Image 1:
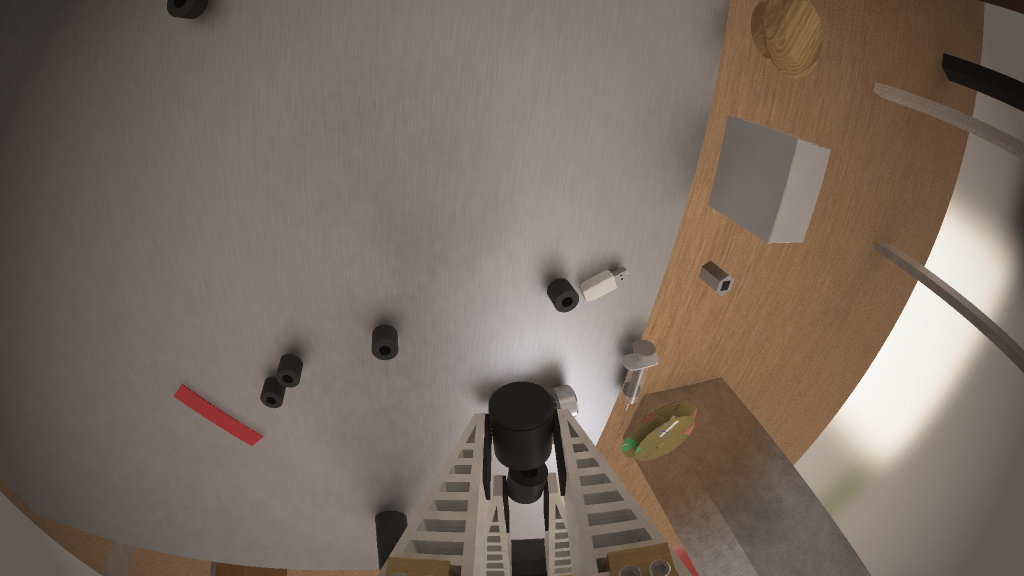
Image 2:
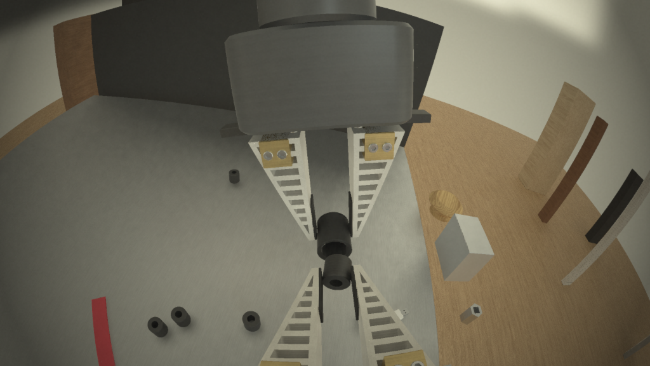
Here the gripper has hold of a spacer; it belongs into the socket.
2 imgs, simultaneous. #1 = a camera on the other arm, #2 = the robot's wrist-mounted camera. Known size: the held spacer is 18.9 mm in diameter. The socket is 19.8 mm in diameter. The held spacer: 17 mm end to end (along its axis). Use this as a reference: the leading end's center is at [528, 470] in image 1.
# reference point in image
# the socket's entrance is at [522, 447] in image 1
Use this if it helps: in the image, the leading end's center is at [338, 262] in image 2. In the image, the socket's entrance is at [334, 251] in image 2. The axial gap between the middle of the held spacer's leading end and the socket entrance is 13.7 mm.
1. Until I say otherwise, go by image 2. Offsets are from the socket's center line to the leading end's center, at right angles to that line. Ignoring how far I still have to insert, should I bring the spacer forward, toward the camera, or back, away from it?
I should bring it back.
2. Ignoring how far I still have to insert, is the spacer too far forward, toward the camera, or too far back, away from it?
It's too far forward.
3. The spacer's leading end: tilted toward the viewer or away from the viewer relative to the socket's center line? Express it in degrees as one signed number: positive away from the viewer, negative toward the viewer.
1
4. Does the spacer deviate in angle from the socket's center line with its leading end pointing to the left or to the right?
Right
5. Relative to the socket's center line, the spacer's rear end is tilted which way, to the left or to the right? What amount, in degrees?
8° left
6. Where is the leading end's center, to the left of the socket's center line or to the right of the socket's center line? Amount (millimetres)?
2 mm right
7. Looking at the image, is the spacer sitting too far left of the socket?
No
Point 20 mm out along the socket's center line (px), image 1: [524, 470]
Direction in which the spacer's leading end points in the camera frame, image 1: [0.10, -0.87, -0.48]
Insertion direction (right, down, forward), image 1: [-0.05, -0.87, -0.50]
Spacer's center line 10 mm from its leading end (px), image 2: [337, 274]
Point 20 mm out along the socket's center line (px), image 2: [336, 273]
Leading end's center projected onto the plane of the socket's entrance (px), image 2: [337, 247]
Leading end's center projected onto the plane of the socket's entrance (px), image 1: [528, 454]
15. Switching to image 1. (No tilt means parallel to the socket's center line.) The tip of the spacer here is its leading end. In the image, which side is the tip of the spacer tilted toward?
Right
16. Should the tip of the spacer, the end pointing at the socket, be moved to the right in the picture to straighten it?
No
